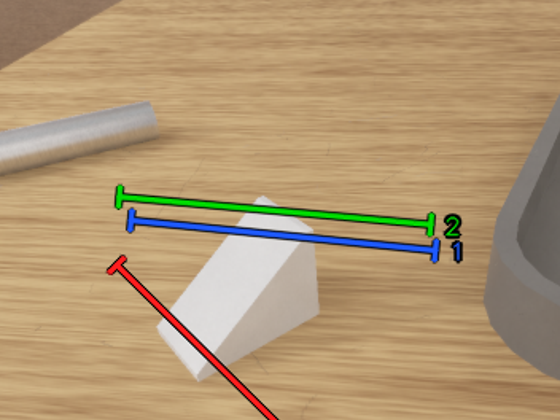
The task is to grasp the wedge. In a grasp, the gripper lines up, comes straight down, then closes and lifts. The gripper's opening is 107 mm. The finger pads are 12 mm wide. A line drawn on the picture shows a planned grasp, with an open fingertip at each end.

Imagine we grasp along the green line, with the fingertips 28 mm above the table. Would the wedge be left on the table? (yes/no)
yes
